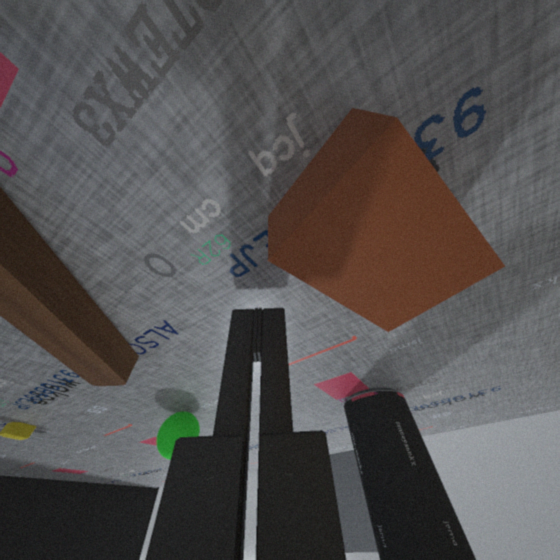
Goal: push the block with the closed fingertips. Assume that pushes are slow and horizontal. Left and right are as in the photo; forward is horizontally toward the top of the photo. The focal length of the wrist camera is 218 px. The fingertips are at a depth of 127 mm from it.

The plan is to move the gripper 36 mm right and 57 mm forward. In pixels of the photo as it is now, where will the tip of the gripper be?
[337, 220]

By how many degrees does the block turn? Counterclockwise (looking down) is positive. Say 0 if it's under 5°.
-17
